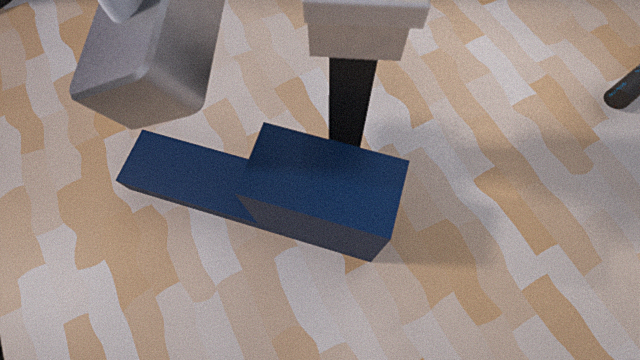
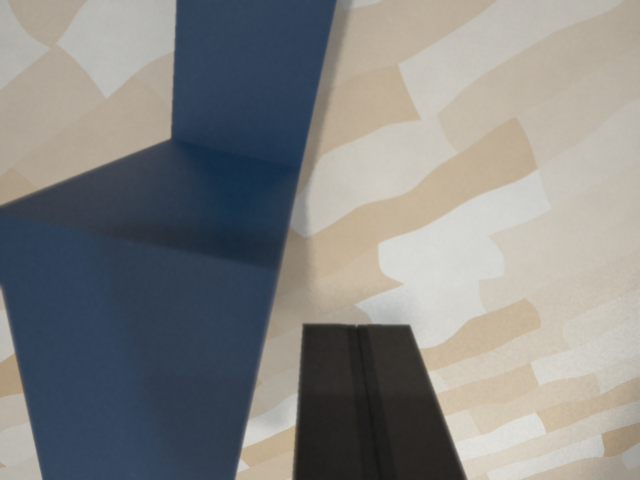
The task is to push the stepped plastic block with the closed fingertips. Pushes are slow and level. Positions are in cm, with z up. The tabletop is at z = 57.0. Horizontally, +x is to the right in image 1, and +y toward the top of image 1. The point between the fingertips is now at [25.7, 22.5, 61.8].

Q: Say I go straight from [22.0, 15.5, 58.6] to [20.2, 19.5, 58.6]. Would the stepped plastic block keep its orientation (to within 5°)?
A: No
